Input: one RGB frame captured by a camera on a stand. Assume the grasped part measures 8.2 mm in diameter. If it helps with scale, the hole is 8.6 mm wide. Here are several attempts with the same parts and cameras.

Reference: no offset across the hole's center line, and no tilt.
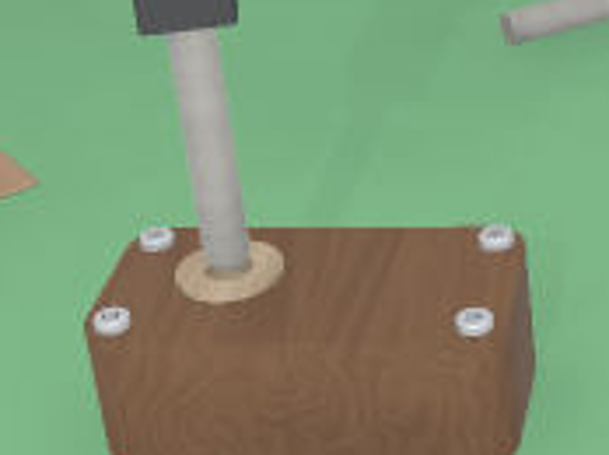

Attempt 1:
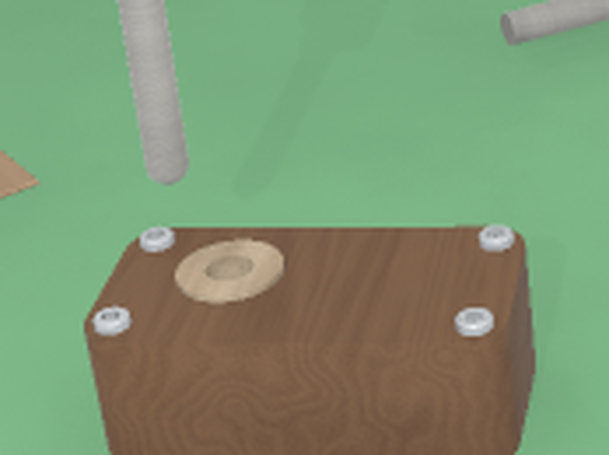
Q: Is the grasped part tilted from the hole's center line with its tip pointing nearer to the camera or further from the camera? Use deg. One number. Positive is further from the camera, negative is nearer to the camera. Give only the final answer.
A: 3
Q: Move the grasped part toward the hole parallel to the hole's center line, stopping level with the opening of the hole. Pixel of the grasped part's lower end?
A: (171, 189)
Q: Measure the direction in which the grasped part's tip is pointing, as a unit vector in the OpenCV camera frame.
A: [0.05, 0.87, 0.49]

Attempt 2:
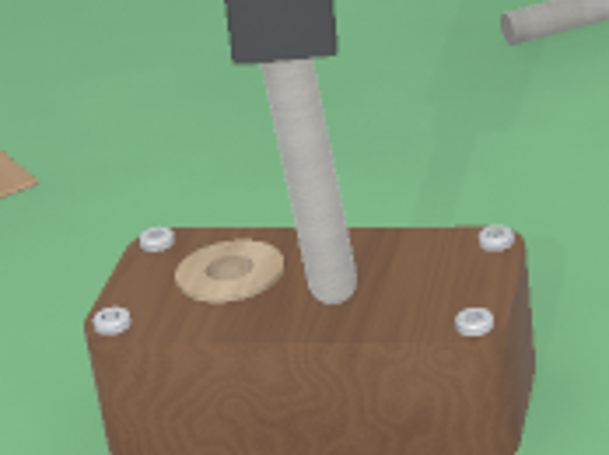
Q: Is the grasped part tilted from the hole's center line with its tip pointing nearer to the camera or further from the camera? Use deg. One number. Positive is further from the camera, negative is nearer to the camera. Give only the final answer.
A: 1
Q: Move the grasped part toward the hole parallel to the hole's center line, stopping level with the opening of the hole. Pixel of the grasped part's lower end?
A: (338, 313)
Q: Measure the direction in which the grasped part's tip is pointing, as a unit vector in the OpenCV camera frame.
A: [0.13, 0.87, 0.47]
